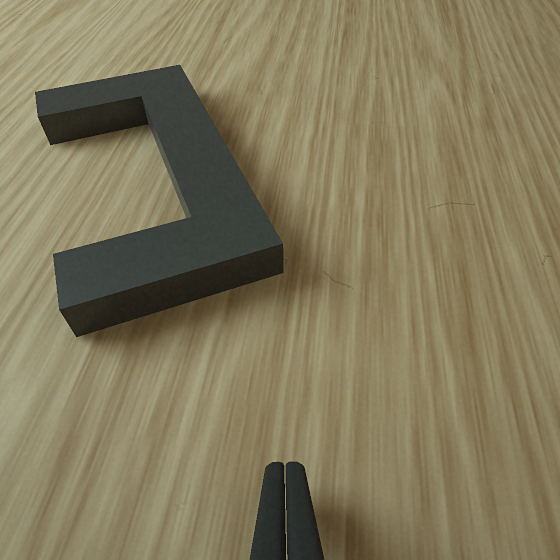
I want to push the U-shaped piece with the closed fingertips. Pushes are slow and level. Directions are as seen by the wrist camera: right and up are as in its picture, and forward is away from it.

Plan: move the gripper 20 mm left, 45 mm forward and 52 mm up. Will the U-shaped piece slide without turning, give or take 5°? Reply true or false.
true
